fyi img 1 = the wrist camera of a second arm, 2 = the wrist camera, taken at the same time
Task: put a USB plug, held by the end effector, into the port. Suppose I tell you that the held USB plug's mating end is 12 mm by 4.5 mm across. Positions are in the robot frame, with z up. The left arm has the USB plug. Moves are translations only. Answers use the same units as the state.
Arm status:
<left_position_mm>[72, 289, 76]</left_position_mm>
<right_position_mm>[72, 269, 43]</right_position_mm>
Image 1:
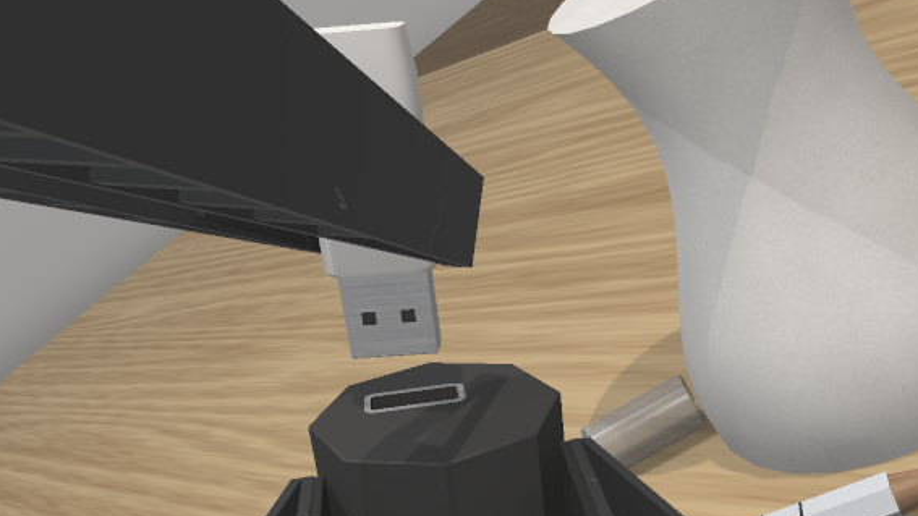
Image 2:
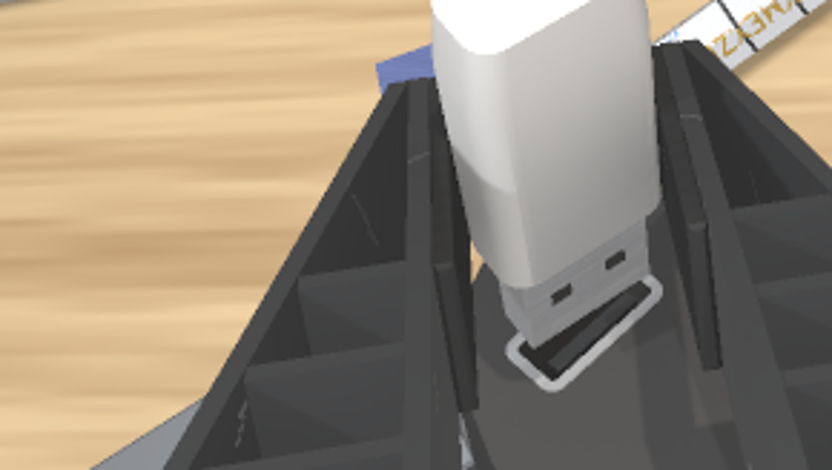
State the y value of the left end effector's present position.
289 mm
